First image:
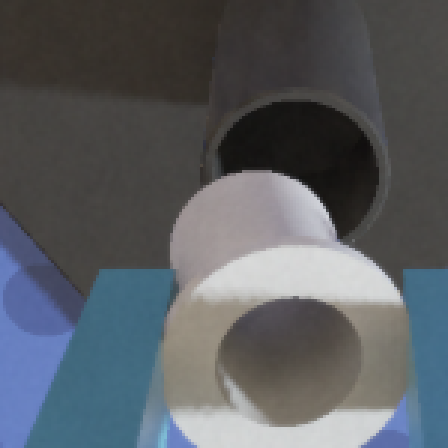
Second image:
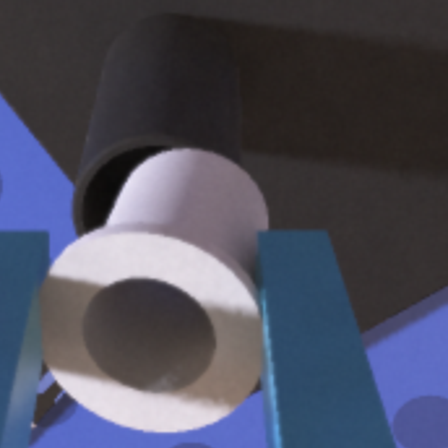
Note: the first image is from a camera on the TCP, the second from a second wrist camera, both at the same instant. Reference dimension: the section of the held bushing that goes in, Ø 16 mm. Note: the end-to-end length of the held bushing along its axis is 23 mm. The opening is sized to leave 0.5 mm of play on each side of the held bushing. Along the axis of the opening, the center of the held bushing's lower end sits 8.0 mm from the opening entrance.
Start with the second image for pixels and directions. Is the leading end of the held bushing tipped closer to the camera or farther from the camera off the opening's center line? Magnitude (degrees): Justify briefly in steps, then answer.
If it were straight, the held bushing would be seen about 27° from end-on
It's seen about 30° from end-on
Its tail end leans 30 - 27 = 3° farther from the camera, so its leading end points closer to the camera
Answer: closer, 3°
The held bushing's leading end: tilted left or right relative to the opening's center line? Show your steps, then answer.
Leading end at (193, 217)
20 mm back along its center line: (155, 317)
If it were straight, that would be at (188, 314)
The difference has a component of 32.3 px left
At about 10.72 px/mm, that's 32.3 / 10.72 = 3.0 mm
Its tail end leans asin(3.0 / 20) = 9° that way, so its leading end points right
Answer: right
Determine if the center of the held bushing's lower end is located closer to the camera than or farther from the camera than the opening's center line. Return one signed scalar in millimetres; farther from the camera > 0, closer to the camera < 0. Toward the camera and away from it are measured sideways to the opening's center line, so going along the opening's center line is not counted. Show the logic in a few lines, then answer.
The second image: leading end at (193, 217), opening at (156, 214)
The first image: leading end at (252, 247), opening at (295, 177)
Let g be the gap along the axis, d the offset away from the second image's camera, and s the offset to the right in the second image
s ≈ 4.0 mm
In the second image it looks -0.1 mm out along the axis: 0.45 g + 0.89 d - 0.03 s = -0.1
In the first image it looks 6.7 mm out along the axis: 0.41 g - 0.91 d - 0.08 s = 6.7
Solving: g = 8.1 mm, d = -4.1 mm
Answer: -4.1
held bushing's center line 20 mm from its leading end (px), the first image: (283, 344)
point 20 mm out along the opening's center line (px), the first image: (297, 268)
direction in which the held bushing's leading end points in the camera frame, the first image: [-0.18, -0.41, 0.89]
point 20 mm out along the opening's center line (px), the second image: (146, 304)
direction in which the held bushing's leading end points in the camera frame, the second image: [0.18, -0.46, 0.87]
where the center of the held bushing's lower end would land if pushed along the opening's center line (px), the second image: (195, 184)
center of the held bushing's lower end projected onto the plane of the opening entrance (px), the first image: (253, 212)
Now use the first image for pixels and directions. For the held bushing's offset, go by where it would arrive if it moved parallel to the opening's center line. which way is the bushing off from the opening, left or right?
left
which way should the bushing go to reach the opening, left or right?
right
